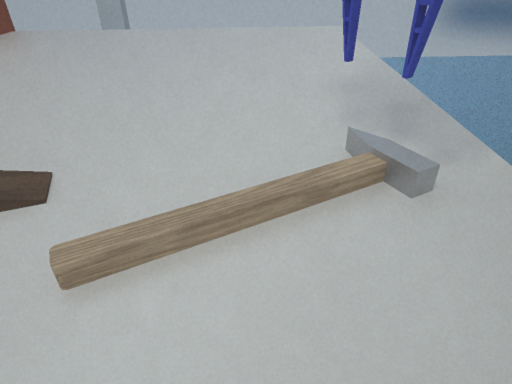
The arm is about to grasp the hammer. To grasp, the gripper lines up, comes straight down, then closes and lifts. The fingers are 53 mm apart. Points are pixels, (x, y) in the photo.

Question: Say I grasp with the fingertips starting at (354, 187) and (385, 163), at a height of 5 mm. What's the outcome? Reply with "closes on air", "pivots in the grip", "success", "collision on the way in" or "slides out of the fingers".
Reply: collision on the way in
